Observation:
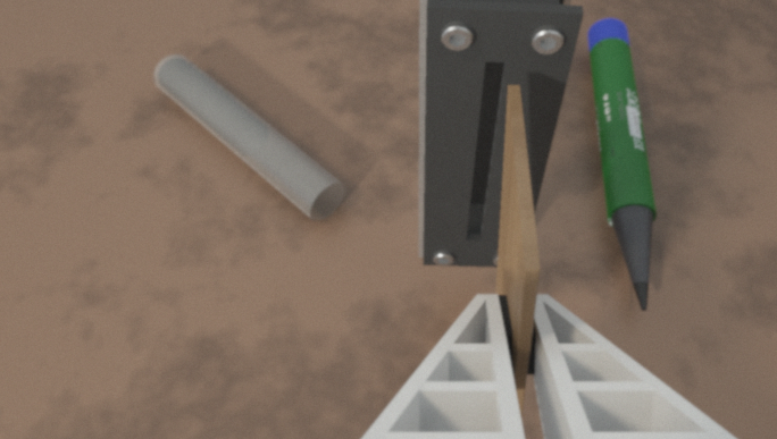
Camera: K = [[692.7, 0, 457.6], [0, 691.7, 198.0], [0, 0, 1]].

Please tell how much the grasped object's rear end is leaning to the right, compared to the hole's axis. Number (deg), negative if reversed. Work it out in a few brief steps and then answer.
Leading end at x=505, y=206
30 mm back along its center line: x=513, y=323
If it were straight, that would be at x=511, y=339
The difference has a component of 2.7 px to the right
At about 5.54 px/mm, that's 2.7 / 5.54 = 0.5 mm
Its rear end leans asin(0.5 / 30) = 1° that way, so its leading end points to the left
Answer: 1
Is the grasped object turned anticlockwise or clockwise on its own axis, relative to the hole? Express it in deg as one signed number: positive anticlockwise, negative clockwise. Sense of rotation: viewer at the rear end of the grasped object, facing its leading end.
3
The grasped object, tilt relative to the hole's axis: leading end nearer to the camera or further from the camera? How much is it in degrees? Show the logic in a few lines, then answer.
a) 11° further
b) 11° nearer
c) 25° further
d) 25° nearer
Leading end at x=505, y=206
30 mm back along its center line: x=513, y=323
If it were straight, that would be at x=511, y=339
The difference has a component of 13.6 px nearer to the camera
At about 2.37 px/mm, that's 13.6 / 2.37 = 5.7 mm
Its rear end leans asin(5.7 / 30) = 11° that way, so its leading end points further from the camera
Answer: a
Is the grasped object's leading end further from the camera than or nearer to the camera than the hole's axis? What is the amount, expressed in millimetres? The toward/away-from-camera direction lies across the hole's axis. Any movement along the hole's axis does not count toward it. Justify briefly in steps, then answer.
Leading end at x=505, y=206, hole at x=482, y=166
Gap along the axis ≈ 12.6 mm
Pushed straight in, it lands at x=503, y=159
Its miss has a component of 6.3 px nearer to the camera
Scale that way ≈ 2.82 px/mm
Offset = 6.3 / 2.82 = 2.2 mm
Answer: nearer, 2.2 mm
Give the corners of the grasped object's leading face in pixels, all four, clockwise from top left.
x=507, y=86, x=519, y=86, x=504, y=296, x=495, y=296
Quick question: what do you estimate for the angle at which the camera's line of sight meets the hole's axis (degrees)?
52°
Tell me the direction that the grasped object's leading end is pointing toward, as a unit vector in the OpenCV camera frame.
[0.00, -0.68, 0.73]
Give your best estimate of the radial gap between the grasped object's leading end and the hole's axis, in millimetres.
5.2 mm
